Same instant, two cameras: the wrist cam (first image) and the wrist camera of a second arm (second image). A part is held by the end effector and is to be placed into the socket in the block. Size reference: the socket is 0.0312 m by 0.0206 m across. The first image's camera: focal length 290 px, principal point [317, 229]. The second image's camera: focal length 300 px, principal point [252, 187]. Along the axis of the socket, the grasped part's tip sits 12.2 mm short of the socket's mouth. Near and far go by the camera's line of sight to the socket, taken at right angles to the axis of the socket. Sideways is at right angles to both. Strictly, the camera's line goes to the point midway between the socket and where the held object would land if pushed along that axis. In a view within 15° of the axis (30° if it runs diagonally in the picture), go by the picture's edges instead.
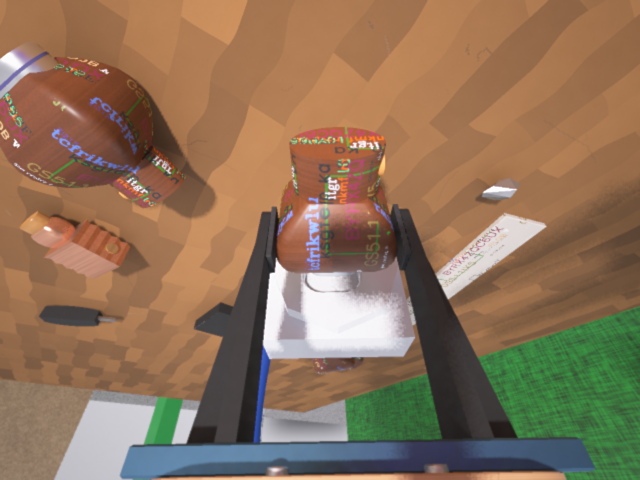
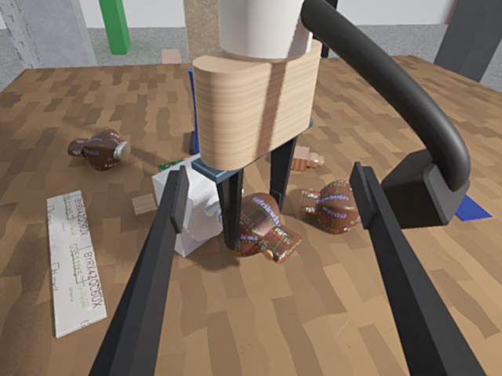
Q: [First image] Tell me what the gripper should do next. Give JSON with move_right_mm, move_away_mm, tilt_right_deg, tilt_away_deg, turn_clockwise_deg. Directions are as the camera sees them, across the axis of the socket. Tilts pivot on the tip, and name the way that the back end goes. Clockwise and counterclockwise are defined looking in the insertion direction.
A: {"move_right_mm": -0.3, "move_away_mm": -0.2, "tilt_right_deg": 0, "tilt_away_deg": 0, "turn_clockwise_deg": 0}

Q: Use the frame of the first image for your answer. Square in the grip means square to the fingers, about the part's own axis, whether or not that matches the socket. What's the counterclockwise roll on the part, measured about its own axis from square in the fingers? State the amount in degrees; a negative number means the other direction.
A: 0
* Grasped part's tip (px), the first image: [332, 261]
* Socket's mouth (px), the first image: [331, 274]
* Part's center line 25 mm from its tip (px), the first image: [334, 230]
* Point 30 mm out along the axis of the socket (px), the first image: [333, 240]
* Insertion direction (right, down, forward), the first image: [0.02, 0.66, 0.75]
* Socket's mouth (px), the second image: [218, 202]
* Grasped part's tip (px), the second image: [227, 208]
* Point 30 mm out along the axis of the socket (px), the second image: [241, 217]
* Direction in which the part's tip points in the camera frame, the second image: [-0.75, -0.43, 0.50]
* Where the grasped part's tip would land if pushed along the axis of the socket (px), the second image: [218, 202]
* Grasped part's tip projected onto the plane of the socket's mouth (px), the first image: [332, 274]
